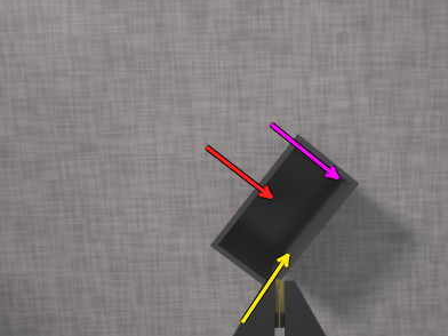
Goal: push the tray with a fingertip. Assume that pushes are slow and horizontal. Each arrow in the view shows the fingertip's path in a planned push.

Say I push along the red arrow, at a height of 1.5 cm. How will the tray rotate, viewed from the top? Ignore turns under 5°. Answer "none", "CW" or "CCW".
none
